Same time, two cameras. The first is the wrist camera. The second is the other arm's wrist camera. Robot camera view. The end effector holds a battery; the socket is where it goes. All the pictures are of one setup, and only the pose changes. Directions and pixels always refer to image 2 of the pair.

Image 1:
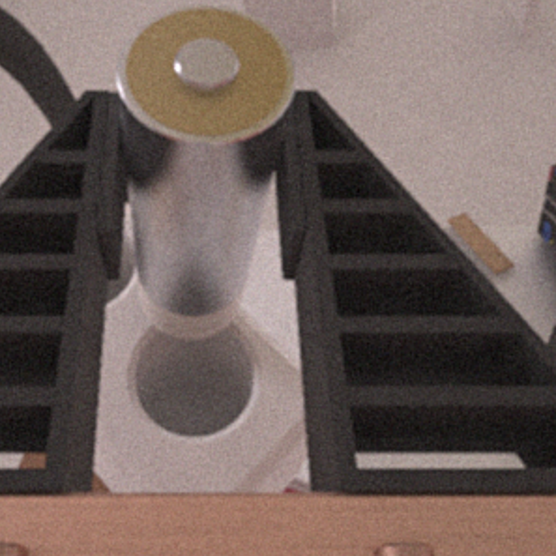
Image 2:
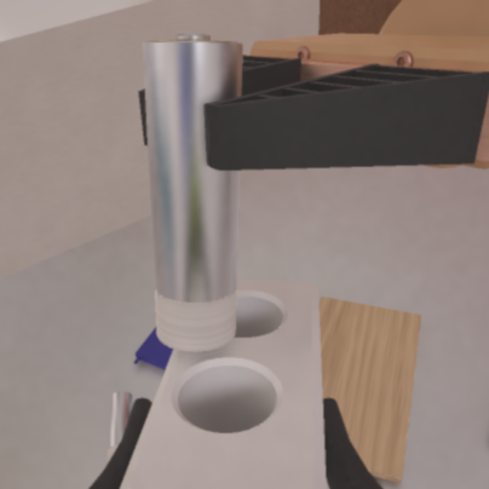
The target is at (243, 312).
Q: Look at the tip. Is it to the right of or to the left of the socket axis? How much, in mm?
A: left, 13 mm

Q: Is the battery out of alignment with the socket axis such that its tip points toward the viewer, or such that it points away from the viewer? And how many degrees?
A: toward, 5°

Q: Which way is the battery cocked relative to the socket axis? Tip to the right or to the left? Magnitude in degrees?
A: left, 3°

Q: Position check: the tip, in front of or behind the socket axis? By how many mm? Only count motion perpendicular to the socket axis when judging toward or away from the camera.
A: in front, 11 mm

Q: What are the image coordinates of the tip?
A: (196, 332)

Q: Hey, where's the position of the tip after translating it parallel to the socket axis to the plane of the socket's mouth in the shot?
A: (196, 335)

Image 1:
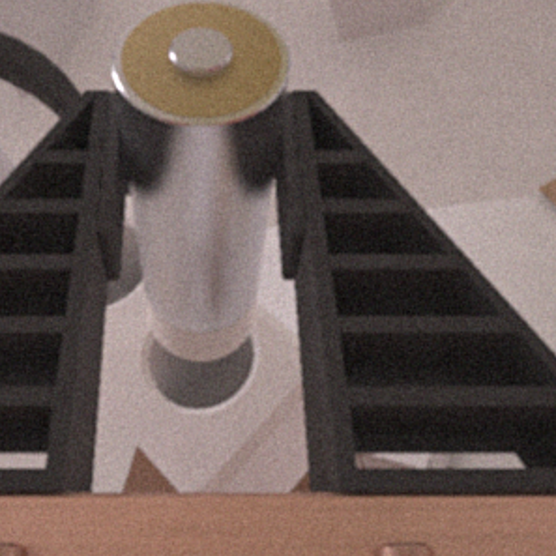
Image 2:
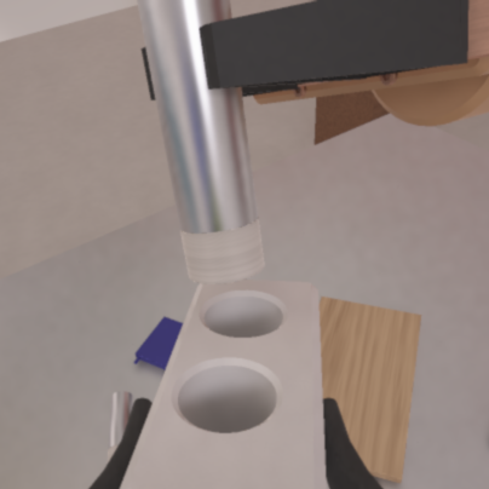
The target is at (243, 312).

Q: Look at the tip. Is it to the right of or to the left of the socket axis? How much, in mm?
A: left, 4 mm

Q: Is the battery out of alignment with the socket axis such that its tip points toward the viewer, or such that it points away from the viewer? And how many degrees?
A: toward, 9°

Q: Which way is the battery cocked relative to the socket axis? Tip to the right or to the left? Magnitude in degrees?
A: right, 7°

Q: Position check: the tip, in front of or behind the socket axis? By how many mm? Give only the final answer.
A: 0 mm

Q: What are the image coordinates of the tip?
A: (226, 271)

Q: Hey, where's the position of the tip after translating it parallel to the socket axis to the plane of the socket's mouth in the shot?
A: (228, 312)
